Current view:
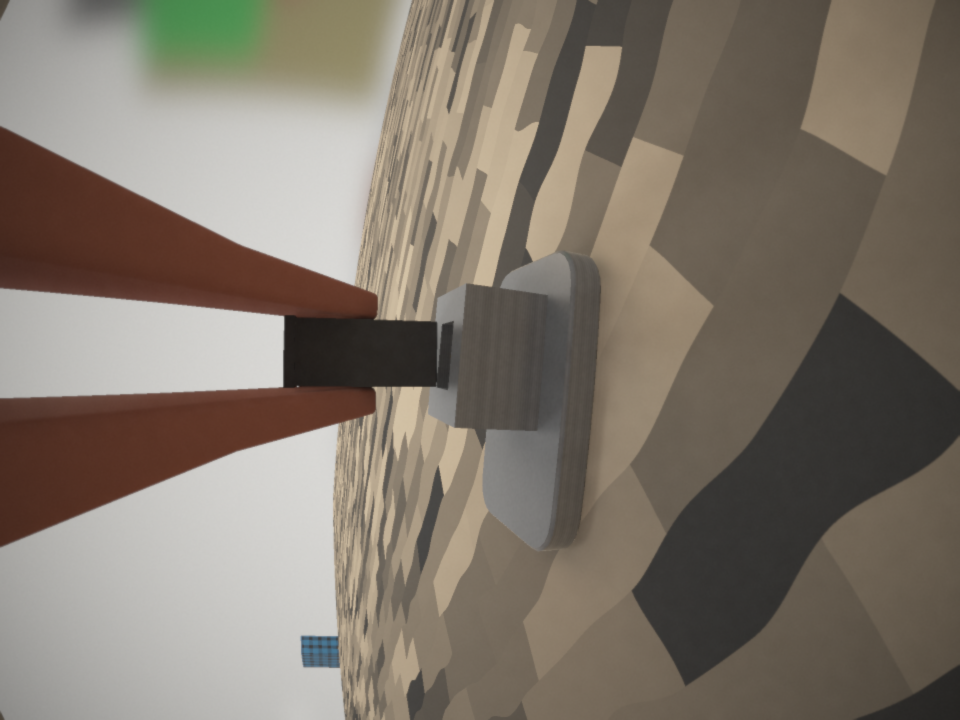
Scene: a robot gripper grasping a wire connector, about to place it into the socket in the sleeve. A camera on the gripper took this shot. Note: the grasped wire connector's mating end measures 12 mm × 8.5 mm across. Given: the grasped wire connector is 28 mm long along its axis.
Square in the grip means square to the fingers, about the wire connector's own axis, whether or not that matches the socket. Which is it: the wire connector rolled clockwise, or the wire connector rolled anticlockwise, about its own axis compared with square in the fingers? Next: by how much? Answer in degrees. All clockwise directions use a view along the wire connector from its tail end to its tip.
0 degrees
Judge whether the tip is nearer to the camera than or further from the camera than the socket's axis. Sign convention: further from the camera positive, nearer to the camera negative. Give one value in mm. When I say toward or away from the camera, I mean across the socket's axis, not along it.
4.4
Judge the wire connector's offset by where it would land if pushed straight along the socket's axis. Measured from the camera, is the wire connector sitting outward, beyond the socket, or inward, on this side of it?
Outward
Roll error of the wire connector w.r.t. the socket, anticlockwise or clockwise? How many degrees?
0 degrees
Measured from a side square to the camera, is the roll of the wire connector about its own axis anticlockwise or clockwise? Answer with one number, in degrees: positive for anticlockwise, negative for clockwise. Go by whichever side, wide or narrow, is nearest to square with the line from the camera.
1
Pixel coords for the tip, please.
(432, 354)
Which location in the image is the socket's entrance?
(444, 355)
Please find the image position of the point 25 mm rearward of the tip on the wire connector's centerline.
(300, 352)
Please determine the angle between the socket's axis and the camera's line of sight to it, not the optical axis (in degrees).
76 degrees
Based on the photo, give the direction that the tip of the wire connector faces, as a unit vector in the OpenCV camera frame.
[0.95, 0.02, 0.31]
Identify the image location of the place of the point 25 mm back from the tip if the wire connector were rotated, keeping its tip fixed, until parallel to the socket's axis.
(300, 342)
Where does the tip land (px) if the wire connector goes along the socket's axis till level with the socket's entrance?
(439, 355)
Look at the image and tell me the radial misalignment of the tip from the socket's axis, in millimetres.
4.4 mm
